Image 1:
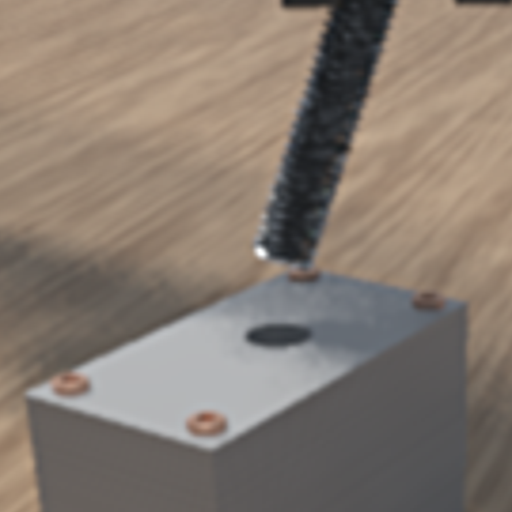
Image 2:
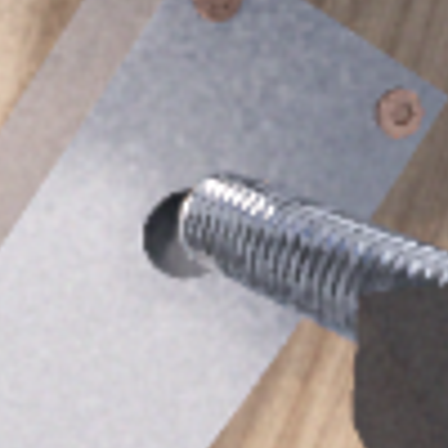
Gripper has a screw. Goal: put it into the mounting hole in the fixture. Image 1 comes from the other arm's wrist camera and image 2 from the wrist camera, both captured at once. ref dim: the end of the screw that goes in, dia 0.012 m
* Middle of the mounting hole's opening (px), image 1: [278, 335]
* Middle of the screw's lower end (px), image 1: [282, 257]
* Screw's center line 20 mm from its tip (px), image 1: [315, 154]
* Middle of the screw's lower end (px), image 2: [219, 217]
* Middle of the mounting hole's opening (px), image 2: [189, 234]
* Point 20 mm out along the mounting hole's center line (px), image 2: [224, 289]
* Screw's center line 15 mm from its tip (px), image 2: [292, 250]
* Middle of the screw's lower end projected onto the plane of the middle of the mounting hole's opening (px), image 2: [197, 187]
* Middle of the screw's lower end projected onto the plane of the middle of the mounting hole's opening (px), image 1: [285, 322]

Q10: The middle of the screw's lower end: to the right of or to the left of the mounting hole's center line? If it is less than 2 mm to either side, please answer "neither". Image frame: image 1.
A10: neither

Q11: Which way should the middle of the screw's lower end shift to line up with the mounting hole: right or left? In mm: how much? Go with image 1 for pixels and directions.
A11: Left, 1.4 mm

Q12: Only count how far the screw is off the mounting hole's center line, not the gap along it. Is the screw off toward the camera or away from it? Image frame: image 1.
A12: away

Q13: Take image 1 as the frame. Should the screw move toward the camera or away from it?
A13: toward
